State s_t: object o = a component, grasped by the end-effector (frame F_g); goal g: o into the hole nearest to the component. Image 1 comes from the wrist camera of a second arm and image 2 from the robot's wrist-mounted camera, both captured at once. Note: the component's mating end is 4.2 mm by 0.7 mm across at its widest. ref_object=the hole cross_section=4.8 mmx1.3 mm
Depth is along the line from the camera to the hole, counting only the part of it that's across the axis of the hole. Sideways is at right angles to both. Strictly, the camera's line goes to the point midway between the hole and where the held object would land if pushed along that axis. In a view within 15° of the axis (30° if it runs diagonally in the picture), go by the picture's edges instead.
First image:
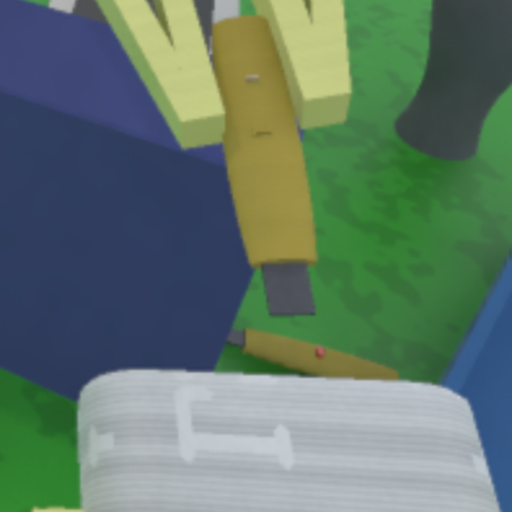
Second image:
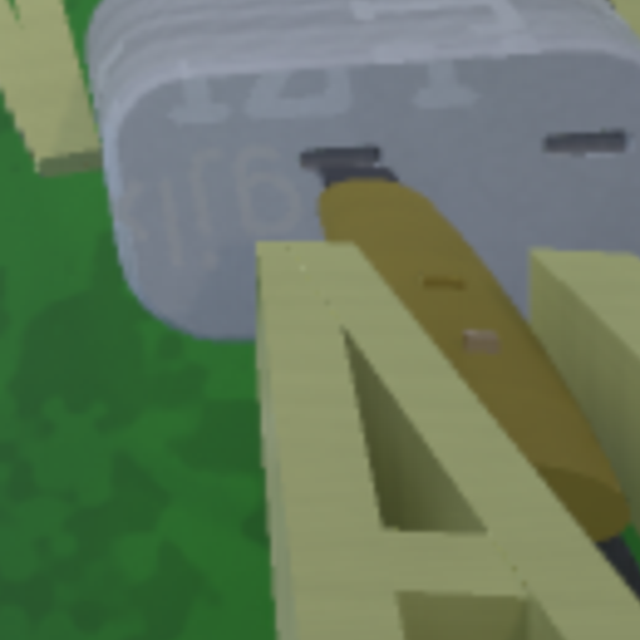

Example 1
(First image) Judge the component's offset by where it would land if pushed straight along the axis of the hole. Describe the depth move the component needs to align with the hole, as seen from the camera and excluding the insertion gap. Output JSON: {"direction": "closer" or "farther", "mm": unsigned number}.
{"direction": "farther", "mm": 2.7}
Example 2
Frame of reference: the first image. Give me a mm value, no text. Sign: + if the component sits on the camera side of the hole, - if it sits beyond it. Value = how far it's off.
2.7
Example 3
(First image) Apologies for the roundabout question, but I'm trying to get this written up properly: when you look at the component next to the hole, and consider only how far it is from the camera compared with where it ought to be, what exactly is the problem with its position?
It's too close to the camera
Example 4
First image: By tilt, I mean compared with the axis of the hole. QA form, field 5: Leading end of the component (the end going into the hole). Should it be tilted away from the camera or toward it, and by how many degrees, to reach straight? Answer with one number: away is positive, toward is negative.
-6°
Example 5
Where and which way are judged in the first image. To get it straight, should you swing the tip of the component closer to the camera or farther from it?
closer
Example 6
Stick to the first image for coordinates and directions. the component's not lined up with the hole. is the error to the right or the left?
to the right
